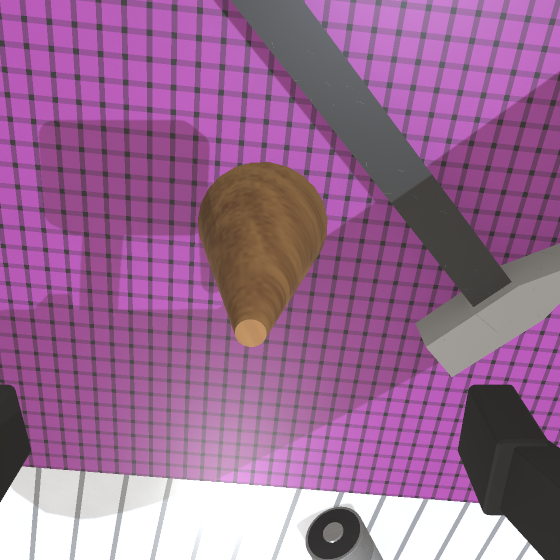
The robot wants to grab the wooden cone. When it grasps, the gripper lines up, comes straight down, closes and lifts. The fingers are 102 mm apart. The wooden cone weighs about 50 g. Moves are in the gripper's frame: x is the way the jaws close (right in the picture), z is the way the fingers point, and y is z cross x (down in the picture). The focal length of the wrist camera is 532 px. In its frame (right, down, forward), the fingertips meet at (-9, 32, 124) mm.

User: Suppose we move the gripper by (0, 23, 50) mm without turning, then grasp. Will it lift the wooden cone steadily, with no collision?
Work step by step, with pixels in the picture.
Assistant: Open fingertips: (105, 374) and (408, 374)
Their height above the table: 67 mm
Way in: clear.
Between the pads: nothing. They close 10 mm to the side of it.
Answer: No

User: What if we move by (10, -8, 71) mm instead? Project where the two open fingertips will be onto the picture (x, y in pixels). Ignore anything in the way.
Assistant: (137, 265) and (431, 264)

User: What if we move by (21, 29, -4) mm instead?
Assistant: (126, 522) and (536, 523)
